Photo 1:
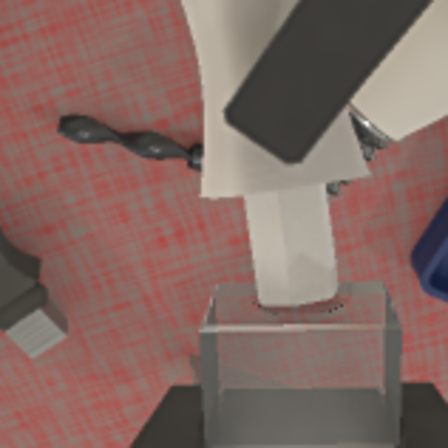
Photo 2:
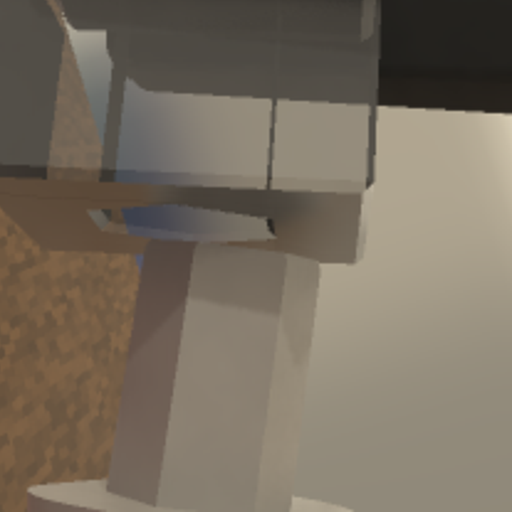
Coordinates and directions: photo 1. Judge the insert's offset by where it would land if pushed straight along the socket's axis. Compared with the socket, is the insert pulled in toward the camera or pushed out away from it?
Pulled in
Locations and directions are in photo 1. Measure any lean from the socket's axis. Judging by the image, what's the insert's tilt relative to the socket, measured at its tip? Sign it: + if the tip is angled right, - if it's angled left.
7°
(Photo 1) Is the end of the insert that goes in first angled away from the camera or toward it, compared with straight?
toward
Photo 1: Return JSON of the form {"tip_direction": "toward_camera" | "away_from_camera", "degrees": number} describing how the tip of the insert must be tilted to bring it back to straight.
{"tip_direction": "away_from_camera", "degrees": 4}
